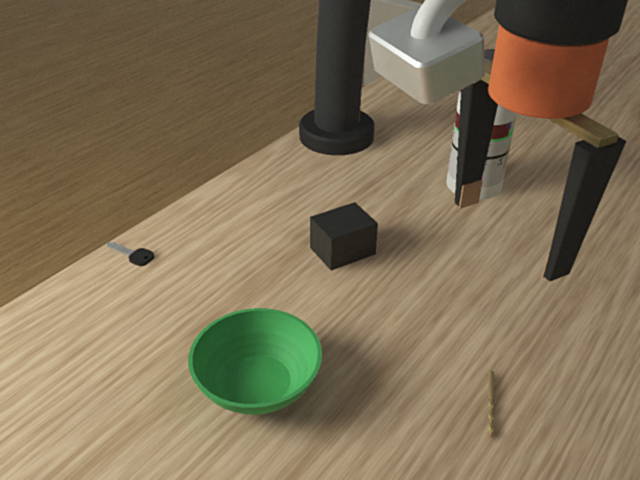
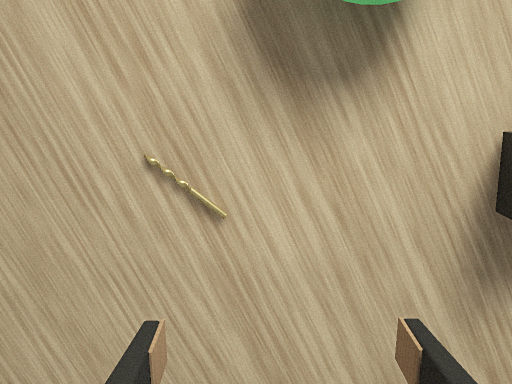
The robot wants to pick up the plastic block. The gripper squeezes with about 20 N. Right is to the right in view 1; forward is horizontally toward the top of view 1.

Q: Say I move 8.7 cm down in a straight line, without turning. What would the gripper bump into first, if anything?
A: Nothing
